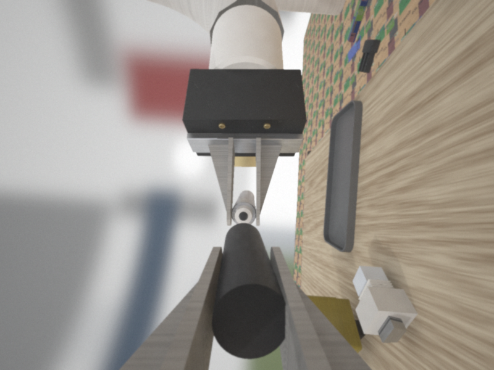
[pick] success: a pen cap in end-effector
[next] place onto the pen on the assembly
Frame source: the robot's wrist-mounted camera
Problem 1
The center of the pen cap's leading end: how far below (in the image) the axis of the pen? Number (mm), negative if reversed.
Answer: 0

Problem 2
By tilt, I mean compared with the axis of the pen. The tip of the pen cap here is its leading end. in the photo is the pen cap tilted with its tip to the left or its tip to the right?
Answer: left

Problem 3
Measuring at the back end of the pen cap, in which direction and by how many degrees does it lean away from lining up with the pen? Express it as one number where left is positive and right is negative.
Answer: -4°
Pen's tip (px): (243, 217)
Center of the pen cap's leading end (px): (243, 240)
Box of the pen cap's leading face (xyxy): [225, 222, 261, 258]
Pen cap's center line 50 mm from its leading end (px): (249, 302)
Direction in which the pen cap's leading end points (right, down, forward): [-0.06, -0.06, 1.00]

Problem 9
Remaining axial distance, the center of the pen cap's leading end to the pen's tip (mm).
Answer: Can't tell exactly from nearly end-on: roughly 45 to 62 mm. A look from the side would help.
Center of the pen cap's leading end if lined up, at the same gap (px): (239, 239)
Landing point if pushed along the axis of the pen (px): (245, 218)
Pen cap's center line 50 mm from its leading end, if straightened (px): (235, 302)
